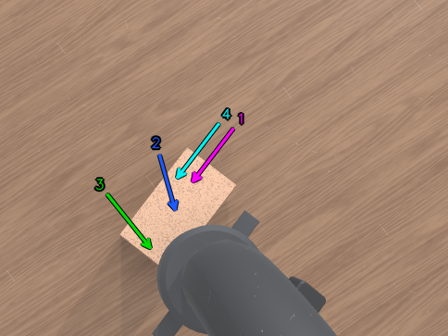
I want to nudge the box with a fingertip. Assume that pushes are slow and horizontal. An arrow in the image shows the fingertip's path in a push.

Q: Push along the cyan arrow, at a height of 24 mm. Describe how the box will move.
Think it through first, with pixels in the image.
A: The push goes from (218, 124) to (177, 177).
In the image, it goes mostly down.
The center of mass is at (175, 211).
The push's line passes left of the center of mass.
Pushing down, left of the center of mass, turns it counterclockwise.
Answer: It slides, and turns counterclockwise by about 15° (seen from above).
